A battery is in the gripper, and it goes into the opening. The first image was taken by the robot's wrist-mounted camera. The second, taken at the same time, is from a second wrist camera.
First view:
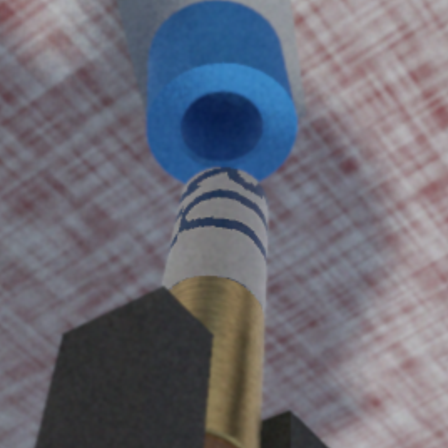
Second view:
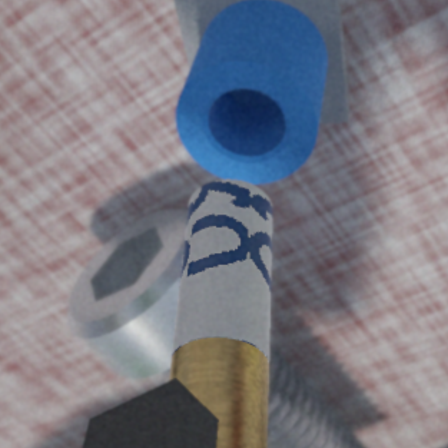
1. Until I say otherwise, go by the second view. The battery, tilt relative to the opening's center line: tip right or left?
left
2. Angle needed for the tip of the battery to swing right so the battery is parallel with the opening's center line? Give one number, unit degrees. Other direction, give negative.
8
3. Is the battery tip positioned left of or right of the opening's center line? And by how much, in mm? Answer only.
right, 1 mm
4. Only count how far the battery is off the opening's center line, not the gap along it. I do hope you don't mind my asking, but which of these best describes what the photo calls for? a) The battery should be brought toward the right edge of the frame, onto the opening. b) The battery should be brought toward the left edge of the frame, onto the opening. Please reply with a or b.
b
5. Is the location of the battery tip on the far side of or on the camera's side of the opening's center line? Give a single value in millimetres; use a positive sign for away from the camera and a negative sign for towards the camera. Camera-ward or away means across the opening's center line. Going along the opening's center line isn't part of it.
0
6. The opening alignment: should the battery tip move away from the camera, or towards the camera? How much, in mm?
0 mm
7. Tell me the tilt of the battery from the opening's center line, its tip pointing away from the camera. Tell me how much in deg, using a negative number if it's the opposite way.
-7
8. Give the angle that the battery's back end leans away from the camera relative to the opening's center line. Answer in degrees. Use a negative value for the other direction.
7
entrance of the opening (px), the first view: (222, 130)
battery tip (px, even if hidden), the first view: (224, 205)
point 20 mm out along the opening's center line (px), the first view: (230, 222)
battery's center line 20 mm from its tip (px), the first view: (212, 302)
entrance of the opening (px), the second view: (246, 126)
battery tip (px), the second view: (230, 206)
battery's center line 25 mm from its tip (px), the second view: (219, 379)
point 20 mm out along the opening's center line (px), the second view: (222, 215)
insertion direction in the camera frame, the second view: [0.12, -0.66, 0.74]
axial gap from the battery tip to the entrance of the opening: 17 mm
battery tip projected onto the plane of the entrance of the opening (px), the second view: (250, 130)
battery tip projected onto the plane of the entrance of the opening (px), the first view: (217, 126)
